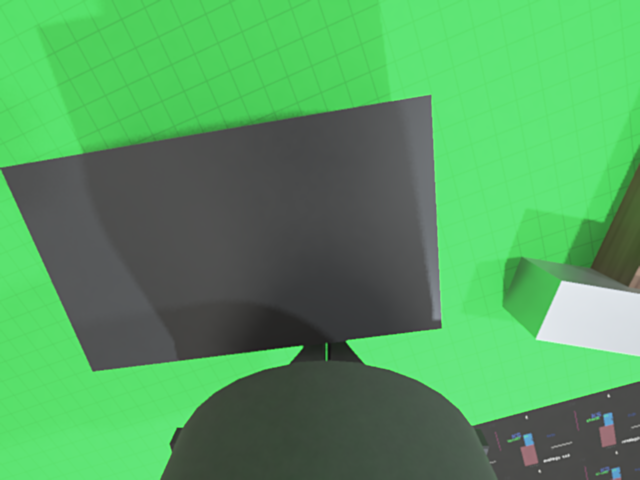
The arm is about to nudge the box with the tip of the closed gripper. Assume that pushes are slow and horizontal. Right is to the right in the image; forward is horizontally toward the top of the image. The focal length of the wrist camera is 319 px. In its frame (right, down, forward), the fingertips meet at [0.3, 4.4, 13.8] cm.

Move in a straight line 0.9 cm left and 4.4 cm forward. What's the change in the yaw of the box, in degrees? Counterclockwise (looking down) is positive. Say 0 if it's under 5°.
14

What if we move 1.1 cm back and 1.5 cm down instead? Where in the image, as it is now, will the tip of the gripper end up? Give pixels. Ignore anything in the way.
[326, 340]

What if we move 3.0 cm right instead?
[396, 342]
